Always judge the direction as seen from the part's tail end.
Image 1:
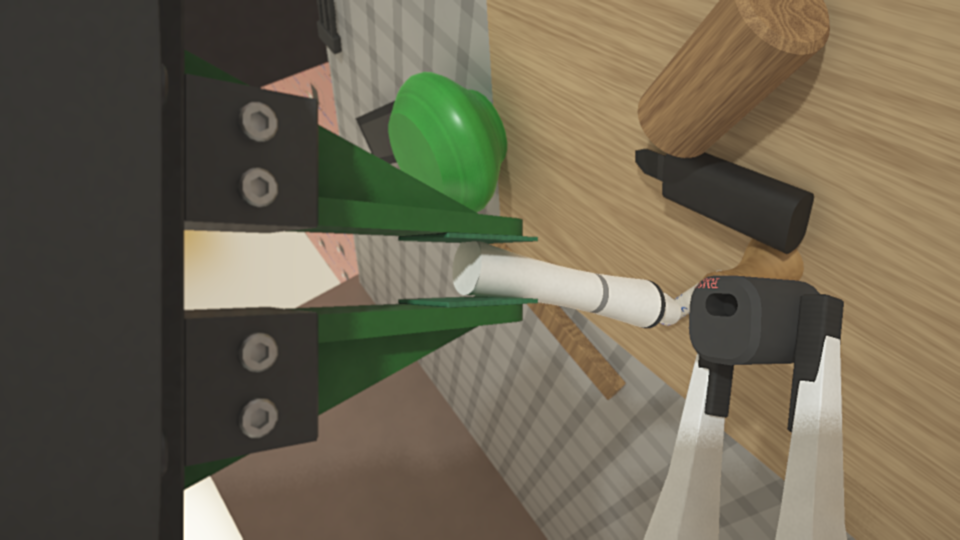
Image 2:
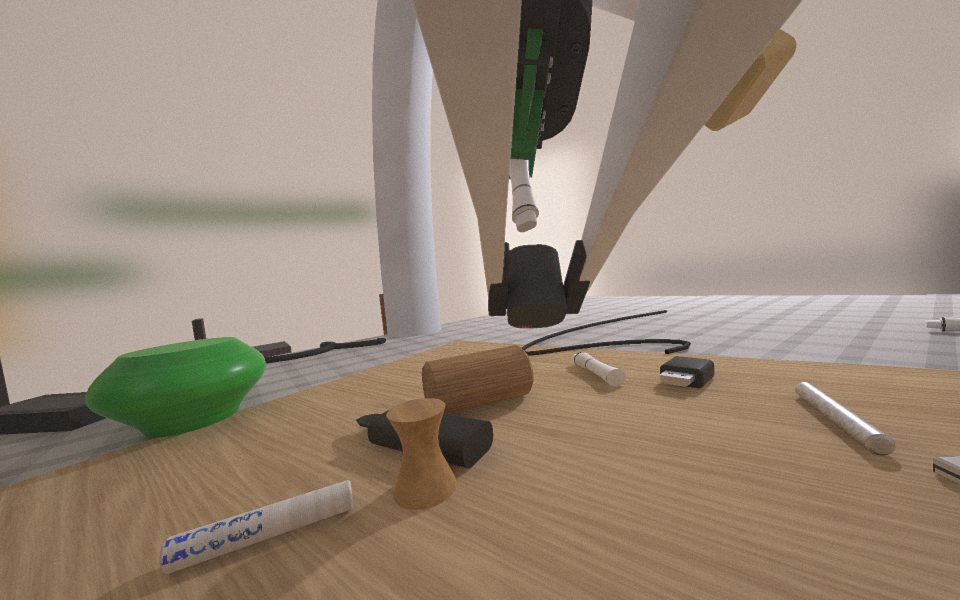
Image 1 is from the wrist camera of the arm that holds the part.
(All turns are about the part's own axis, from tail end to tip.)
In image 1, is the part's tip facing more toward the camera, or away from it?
Away
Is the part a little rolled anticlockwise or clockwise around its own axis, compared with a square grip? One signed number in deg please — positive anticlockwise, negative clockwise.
-29
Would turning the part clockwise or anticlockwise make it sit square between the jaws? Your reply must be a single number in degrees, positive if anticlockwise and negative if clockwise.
29
